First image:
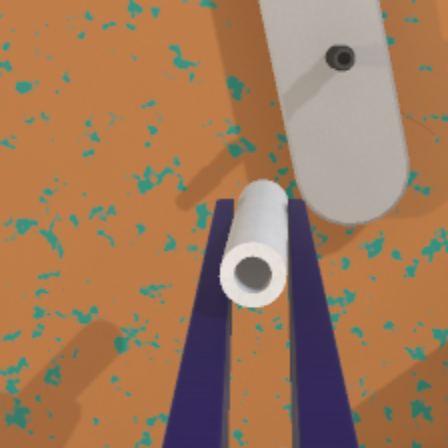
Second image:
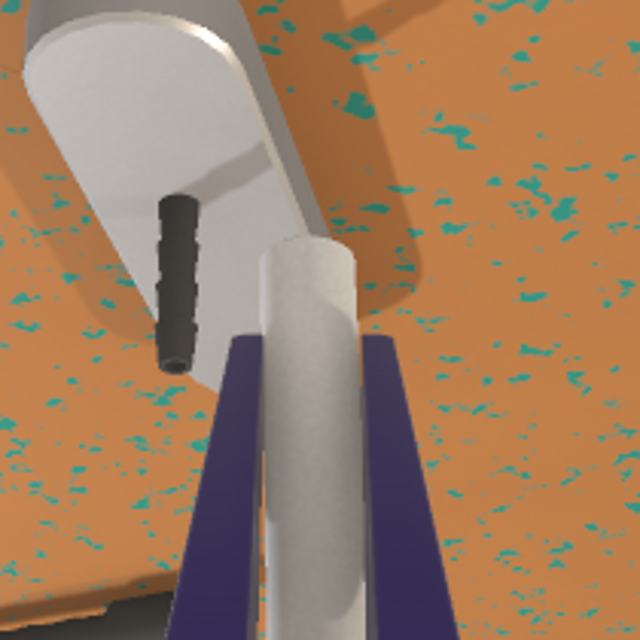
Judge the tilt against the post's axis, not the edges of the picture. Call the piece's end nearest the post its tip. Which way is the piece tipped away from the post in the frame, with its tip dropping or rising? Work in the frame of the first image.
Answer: rising

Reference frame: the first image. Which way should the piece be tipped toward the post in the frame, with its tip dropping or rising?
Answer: dropping

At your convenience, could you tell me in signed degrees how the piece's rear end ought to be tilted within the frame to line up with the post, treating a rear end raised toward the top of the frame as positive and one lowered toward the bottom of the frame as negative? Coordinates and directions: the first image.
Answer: +2.2°

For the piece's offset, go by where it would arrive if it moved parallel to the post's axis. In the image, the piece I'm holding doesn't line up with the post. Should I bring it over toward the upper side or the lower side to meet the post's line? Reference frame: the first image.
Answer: upper

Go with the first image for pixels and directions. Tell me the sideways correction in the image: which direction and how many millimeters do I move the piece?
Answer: Right, 15 mm

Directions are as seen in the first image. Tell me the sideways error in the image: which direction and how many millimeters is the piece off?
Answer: Left, 15 mm
